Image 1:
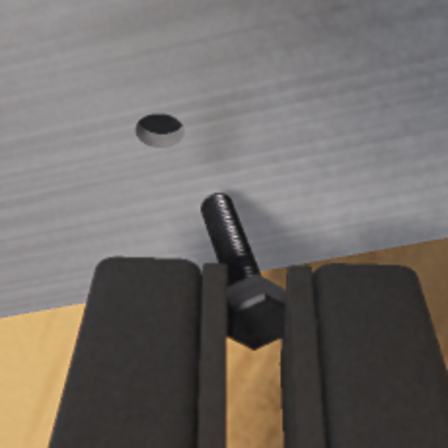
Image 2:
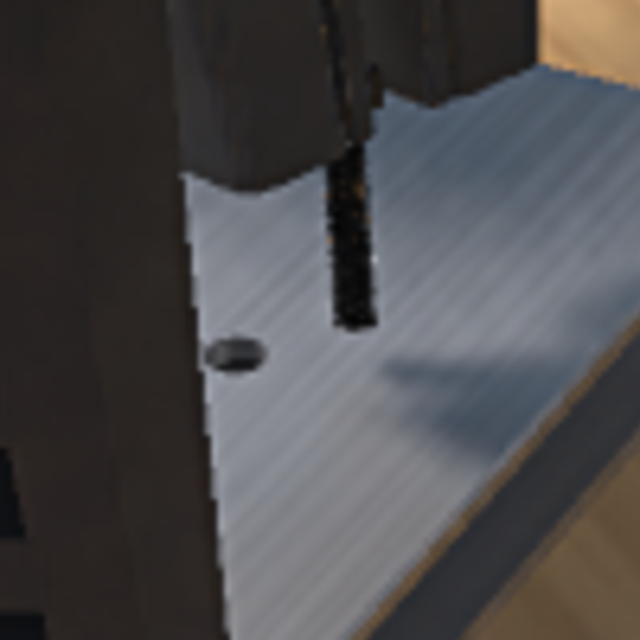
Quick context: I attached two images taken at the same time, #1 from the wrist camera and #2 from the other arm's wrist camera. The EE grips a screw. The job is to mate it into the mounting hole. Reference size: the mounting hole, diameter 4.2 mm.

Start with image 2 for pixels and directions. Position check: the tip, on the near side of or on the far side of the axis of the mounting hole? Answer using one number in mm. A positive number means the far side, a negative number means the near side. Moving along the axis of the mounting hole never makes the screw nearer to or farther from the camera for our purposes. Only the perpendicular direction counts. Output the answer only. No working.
-2
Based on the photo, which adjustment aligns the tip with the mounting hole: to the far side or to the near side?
Far side
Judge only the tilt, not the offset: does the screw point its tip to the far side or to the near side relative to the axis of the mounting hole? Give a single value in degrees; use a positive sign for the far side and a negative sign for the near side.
-20
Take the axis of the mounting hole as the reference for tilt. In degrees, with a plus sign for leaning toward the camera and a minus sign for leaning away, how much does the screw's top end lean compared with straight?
-20°
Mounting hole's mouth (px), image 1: (159, 131)
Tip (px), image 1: (216, 206)
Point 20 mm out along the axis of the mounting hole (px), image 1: (145, 326)
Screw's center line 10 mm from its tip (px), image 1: (241, 274)
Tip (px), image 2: (355, 326)
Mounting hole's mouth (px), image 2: (236, 355)
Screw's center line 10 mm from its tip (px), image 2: (345, 168)
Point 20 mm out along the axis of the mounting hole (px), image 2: (210, 75)
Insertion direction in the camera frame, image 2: [0.01, 0.69, 0.72]
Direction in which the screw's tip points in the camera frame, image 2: [0.04, 0.90, 0.44]
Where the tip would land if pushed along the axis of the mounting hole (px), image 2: (357, 363)
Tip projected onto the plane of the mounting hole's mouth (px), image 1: (217, 182)
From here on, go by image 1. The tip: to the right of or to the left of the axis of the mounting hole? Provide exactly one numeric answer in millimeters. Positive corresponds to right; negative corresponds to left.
5
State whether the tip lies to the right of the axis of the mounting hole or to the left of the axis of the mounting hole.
Right
